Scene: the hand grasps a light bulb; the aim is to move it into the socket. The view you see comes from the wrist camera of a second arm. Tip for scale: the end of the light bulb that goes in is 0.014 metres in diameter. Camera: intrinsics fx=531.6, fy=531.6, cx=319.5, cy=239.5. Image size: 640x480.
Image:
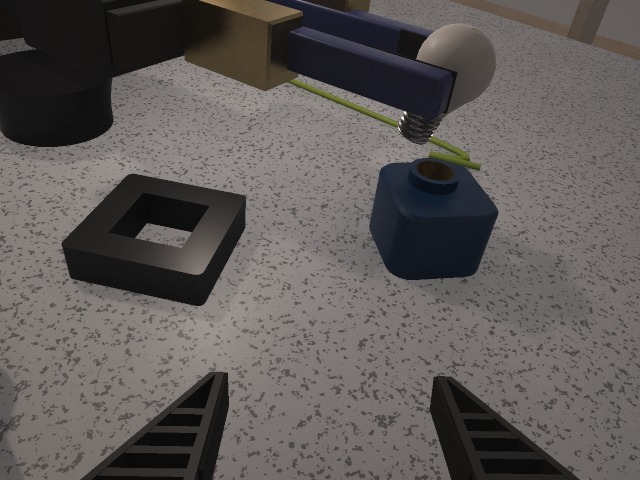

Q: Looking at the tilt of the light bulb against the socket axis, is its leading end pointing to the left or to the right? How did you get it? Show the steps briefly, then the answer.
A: Leading end at [412, 132]
30 mm back along its center line: [454, 66]
If it were straight, that would be at [430, 54]
The difference has a component of 26.3 px to the right
At about 2.93 px/mm, that's 26.3 / 2.93 = 9.0 mm
Its top leans asin(9.0 / 30) = 17° that way, so its leading end points to the left
Answer: Left

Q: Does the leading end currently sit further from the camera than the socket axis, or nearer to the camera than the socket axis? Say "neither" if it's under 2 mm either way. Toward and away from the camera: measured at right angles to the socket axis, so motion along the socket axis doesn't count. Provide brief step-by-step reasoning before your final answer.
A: Leading end at [412, 132], socket at [435, 170]
Gap along the axis ≈ 10.8 mm
Pushed straight in, it lands at [407, 157]
Its miss has a component of 6.5 px further from the camera
Scale that way ≈ 1.22 px/mm
Offset = 6.5 / 1.22 = 5.3 mm
Answer: Further

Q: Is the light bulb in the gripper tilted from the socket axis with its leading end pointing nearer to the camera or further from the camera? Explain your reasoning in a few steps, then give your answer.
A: If it were straight, the light bulb would be seen about 65° from end-on
It's seen about 60° from end-on
Its top leans 65 - 60 = 5° nearer to the camera, so its leading end points further from the camera
Answer: Further
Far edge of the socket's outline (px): [436, 162]
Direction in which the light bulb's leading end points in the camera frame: [-0.36, 0.62, 0.70]
